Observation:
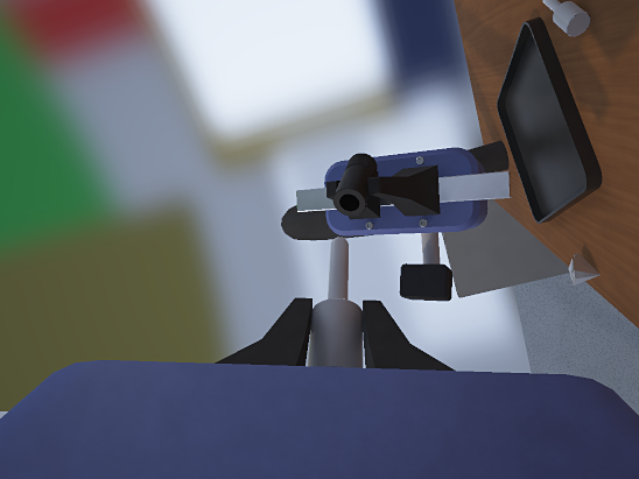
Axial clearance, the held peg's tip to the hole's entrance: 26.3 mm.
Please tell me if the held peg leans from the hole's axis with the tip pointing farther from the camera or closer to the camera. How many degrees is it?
5.7° closer

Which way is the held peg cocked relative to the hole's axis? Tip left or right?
left

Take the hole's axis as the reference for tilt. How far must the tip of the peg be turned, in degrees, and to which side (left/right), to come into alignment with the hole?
12.7 degrees, right

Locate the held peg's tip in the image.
(339, 239)

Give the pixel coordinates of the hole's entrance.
(349, 202)

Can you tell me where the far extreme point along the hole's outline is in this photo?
(346, 210)

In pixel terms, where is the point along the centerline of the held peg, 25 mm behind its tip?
(338, 292)

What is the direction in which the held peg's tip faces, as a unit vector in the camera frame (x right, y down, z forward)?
[0.02, -0.72, 0.70]

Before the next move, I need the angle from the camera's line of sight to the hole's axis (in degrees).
35.1

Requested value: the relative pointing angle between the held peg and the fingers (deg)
30.9

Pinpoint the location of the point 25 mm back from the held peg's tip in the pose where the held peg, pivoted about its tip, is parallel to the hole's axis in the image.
(324, 283)

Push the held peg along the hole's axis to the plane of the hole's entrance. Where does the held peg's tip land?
(352, 203)

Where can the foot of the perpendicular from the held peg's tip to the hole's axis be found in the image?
(336, 238)
